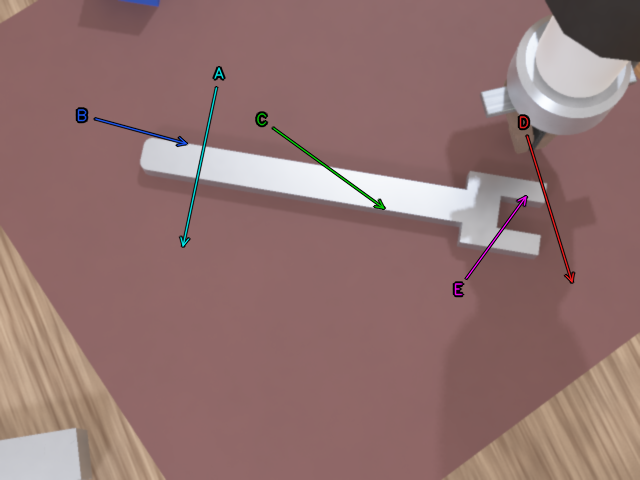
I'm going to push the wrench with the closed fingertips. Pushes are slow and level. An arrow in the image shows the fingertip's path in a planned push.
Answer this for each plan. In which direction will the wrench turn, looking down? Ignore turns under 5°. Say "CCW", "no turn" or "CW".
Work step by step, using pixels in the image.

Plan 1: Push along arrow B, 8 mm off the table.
Center of mass: (359, 191)
Path: (95, 118) to (186, 143)
The line of the push goes through the center of mass.
That leaves almost no lever to turn it.
Answer: no turn
